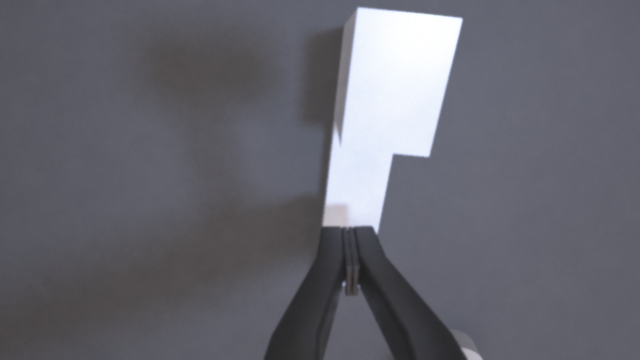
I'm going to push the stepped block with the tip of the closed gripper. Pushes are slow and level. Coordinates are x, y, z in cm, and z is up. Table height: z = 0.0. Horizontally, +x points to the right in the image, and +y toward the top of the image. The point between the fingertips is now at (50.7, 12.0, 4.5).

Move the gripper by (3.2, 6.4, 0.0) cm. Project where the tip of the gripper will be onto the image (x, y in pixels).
(435, 96)

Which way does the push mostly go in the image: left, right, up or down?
up

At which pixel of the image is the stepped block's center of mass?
(367, 136)

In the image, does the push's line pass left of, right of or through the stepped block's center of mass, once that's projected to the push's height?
Right of it

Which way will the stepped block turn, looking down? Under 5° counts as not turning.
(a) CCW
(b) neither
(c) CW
a
